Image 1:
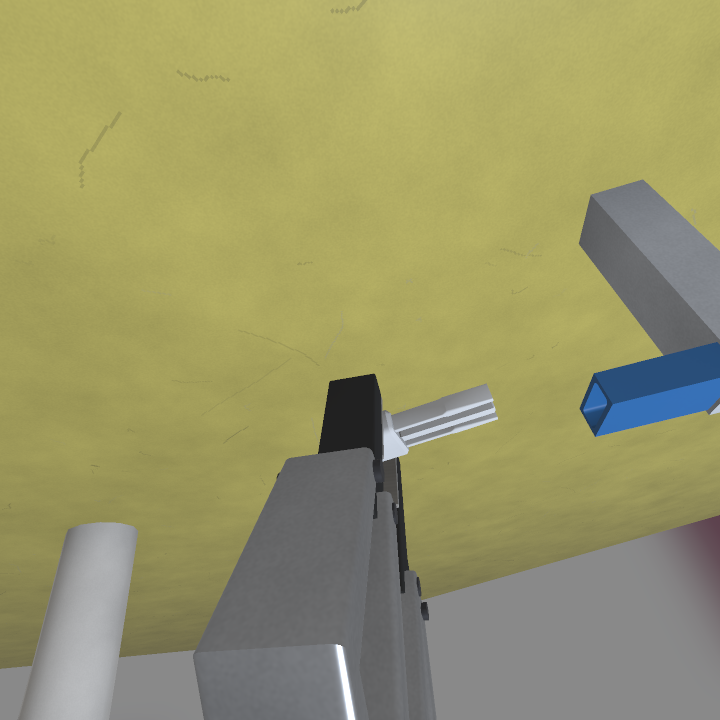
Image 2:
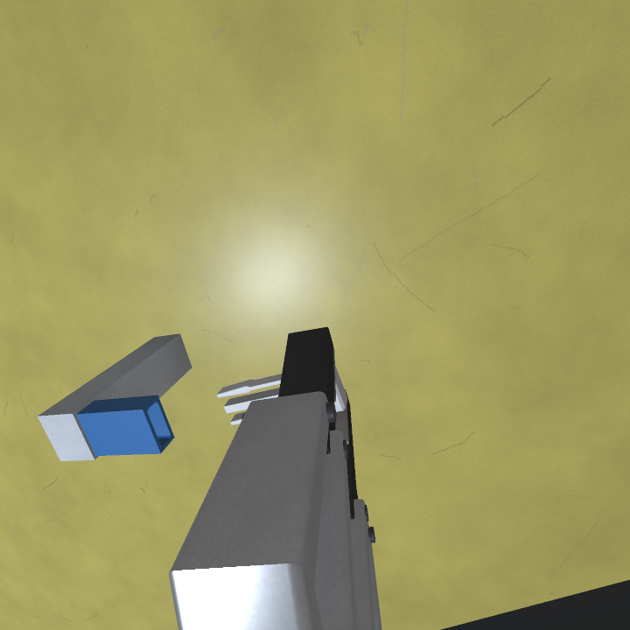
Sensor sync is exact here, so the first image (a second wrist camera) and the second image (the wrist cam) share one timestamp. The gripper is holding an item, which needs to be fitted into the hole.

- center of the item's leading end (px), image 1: (492, 401)
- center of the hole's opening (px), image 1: (594, 406)
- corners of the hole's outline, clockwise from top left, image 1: (595, 381), (608, 401), (593, 430), (582, 410)
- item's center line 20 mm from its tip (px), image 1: (429, 422)
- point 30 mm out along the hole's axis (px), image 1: (488, 432)
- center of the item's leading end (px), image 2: (227, 406)
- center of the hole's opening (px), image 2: (159, 424)
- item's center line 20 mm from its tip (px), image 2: (271, 396)
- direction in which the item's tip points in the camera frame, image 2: [-0.91, 0.26, 0.31]
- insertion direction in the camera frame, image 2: [-0.95, 0.13, 0.27]
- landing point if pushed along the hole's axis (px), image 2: (172, 410)
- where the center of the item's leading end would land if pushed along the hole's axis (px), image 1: (578, 379)

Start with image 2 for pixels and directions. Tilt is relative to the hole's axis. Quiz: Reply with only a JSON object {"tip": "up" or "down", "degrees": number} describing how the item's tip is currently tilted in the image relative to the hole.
{"tip": "down", "degrees": 7}

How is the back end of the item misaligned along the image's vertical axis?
Tilted up

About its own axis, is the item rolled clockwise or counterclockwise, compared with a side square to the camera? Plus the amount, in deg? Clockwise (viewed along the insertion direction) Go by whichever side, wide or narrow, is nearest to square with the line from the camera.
28 deg counterclockwise

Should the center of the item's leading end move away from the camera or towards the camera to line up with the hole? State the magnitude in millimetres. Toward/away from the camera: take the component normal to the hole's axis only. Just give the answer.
7.6 mm towards

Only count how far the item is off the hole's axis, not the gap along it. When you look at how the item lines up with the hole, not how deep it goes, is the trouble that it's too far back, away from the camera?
Yes

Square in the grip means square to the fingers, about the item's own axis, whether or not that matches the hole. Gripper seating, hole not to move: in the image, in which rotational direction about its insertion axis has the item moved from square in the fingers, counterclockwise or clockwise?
Clockwise

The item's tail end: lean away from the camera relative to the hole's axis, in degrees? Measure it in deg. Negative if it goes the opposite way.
-5
